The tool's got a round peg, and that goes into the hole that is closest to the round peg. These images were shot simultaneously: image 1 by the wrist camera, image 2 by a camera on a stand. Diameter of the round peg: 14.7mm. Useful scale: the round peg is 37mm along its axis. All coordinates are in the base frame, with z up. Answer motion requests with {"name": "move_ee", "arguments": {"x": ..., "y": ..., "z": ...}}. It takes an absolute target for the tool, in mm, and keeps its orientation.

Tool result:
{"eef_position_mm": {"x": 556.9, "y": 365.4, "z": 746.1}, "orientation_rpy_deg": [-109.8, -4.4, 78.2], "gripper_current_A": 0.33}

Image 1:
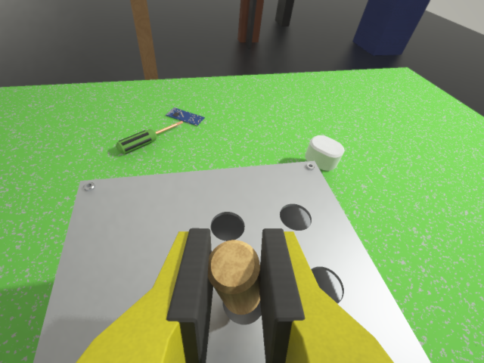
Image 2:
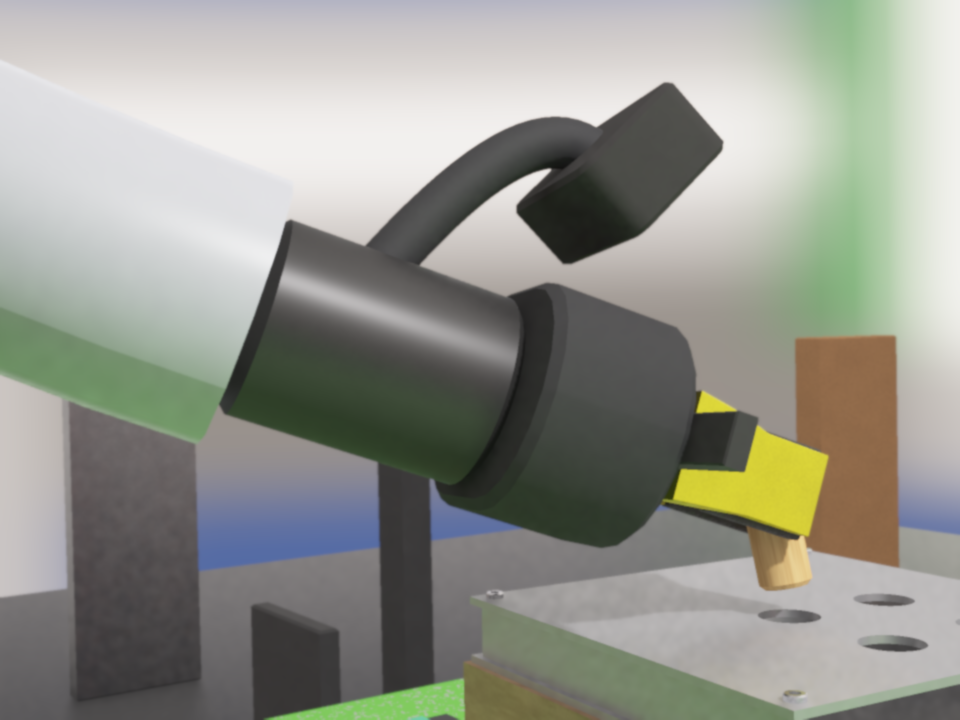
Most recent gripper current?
0.33 A
